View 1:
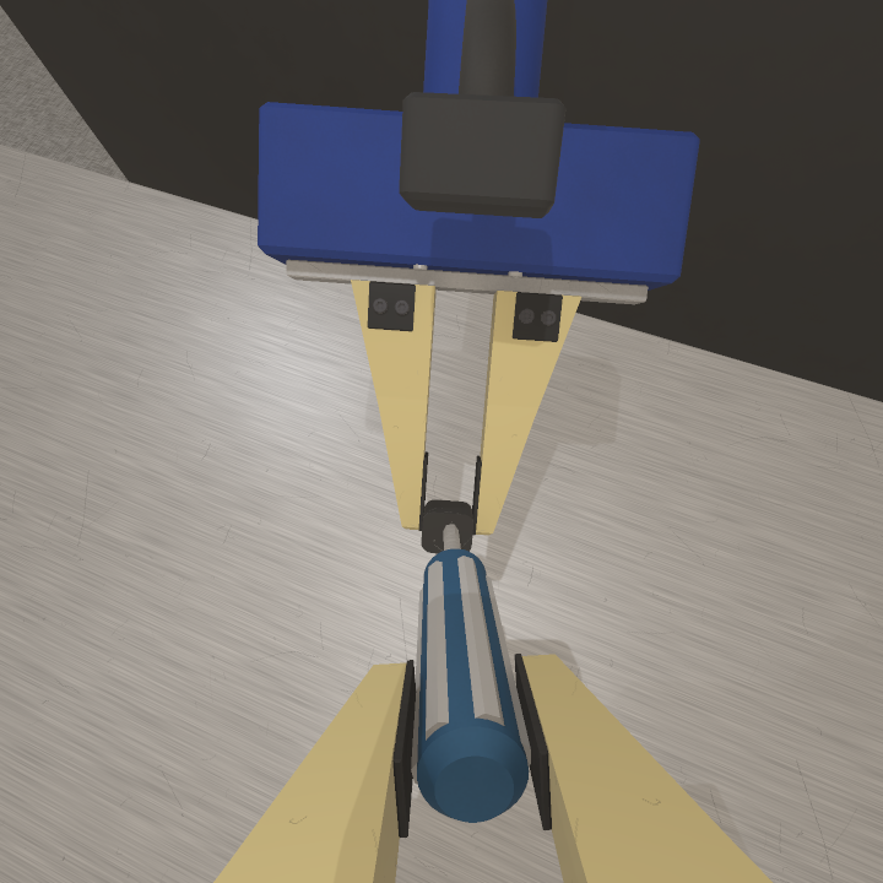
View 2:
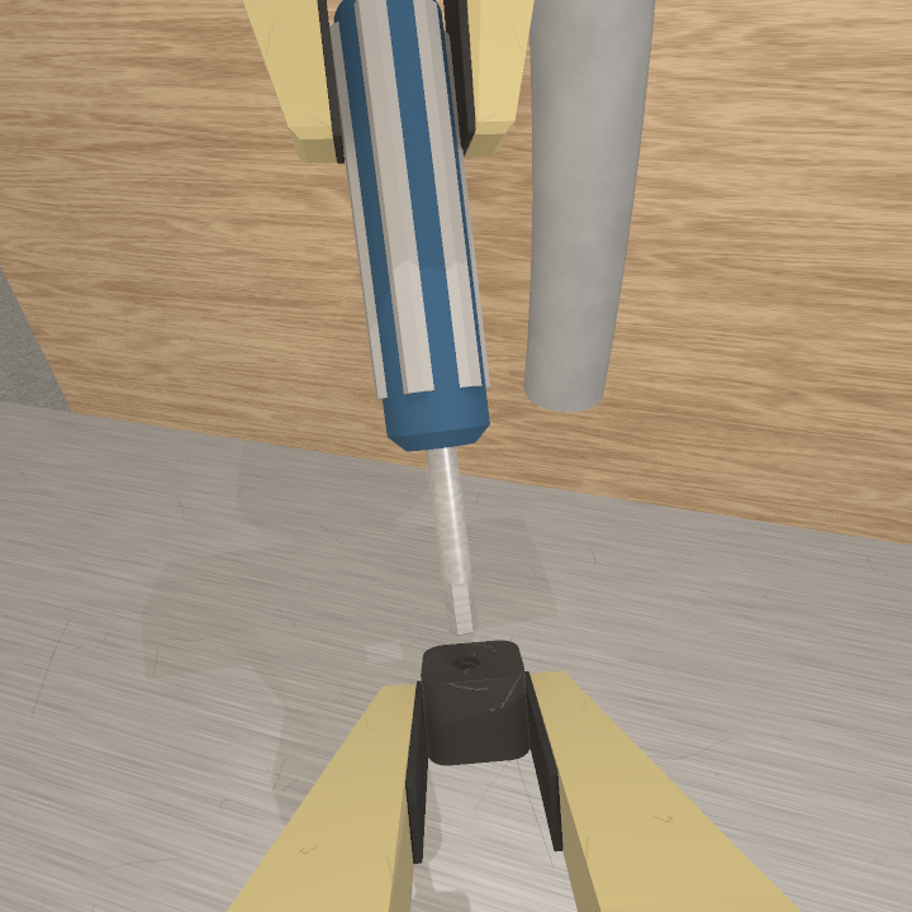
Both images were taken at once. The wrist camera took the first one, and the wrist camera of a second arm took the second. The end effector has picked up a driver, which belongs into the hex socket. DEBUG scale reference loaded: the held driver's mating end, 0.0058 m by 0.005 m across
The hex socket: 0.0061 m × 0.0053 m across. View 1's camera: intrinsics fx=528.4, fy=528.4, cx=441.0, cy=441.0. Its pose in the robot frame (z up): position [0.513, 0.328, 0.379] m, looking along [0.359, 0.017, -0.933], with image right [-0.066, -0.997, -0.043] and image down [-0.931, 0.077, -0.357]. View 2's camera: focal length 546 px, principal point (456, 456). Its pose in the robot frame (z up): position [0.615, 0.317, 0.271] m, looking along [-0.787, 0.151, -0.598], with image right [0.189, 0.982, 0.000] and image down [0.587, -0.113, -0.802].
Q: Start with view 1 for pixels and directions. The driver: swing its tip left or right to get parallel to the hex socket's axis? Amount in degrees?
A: Right, 2.1°

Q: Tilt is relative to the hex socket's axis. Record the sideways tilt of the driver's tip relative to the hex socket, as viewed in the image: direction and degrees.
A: Left, 2.1°

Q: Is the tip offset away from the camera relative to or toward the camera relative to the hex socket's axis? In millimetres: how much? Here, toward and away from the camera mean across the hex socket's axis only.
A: Toward, 4 mm

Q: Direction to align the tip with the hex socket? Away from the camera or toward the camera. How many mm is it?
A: Away, 4 mm

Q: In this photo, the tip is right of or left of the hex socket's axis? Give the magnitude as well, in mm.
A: 0 mm
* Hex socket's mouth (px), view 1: (450, 531)
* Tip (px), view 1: (450, 530)
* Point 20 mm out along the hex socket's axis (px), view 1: (450, 552)
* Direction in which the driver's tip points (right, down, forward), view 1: [-0.02, -0.21, 0.98]
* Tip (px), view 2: (463, 630)
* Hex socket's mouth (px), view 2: (466, 662)
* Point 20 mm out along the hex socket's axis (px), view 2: (457, 564)
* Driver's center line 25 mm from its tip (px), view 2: (447, 501)
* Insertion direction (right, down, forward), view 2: [0.08, 0.99, 0.08]
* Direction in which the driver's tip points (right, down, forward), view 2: [0.12, 0.99, 0.07]
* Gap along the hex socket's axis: 8 mm
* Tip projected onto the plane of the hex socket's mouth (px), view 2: (467, 671)
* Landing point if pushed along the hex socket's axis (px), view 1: (450, 522)

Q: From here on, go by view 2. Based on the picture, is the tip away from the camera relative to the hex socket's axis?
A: No

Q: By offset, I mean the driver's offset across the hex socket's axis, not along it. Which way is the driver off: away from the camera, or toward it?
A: toward
